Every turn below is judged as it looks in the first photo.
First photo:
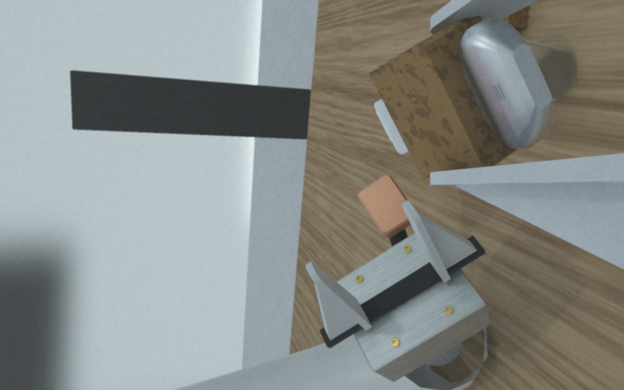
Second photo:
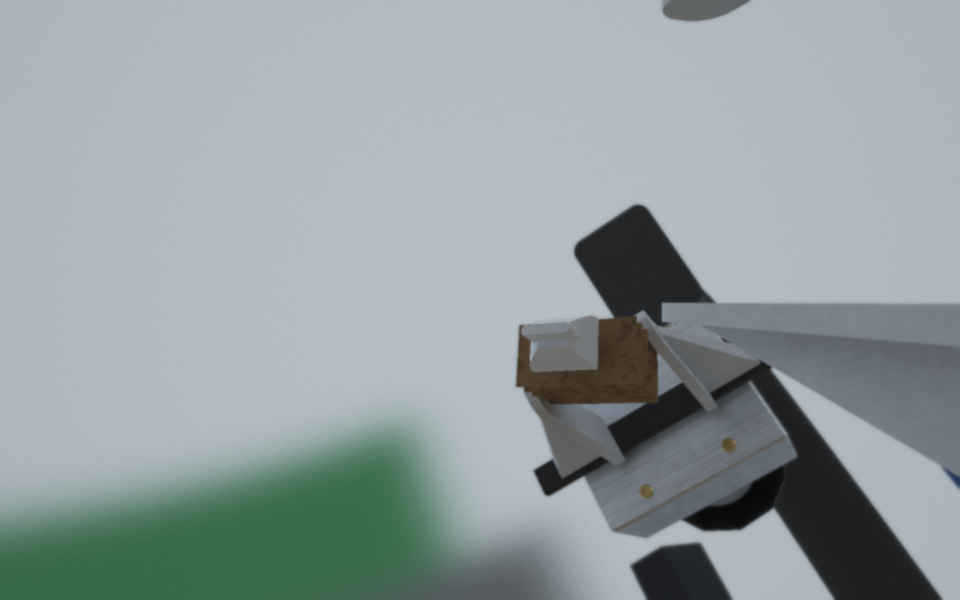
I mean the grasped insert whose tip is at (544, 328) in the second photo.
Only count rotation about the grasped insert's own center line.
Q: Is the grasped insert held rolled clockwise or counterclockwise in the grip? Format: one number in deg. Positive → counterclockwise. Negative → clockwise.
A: 29.9
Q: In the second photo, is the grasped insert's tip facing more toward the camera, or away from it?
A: toward
